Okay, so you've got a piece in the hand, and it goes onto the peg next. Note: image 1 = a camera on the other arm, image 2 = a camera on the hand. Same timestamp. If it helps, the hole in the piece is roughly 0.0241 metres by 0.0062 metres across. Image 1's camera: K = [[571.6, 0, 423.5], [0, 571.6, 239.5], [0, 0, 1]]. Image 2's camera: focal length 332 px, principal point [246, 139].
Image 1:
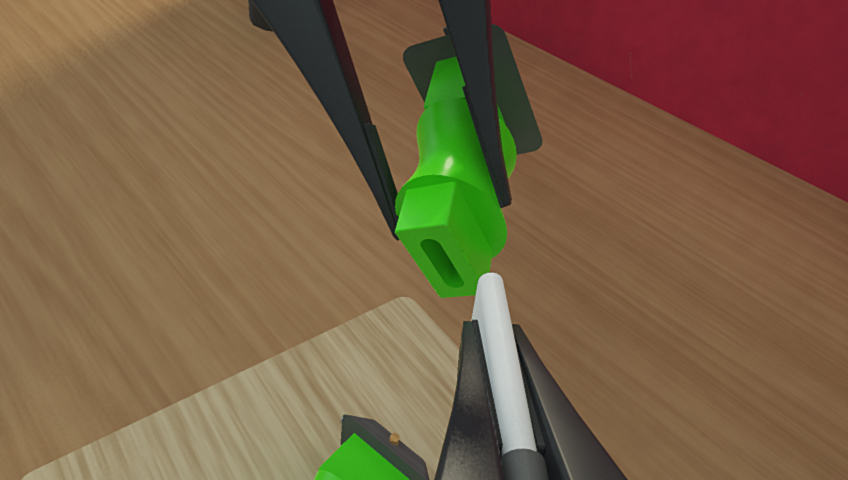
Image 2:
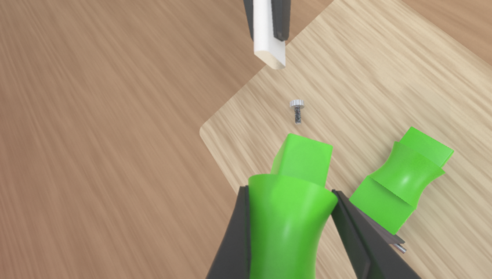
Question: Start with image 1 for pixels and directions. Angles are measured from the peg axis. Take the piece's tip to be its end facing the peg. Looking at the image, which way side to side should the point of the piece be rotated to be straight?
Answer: Right
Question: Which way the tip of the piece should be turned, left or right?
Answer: It should be turned to the right.
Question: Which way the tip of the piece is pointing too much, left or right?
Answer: It points too much to the left.
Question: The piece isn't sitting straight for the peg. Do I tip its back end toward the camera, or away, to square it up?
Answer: Away
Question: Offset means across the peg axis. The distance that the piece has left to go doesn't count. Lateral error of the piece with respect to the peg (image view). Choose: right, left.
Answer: Left
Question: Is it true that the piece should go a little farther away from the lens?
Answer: No
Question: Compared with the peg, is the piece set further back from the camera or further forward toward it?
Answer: Further back
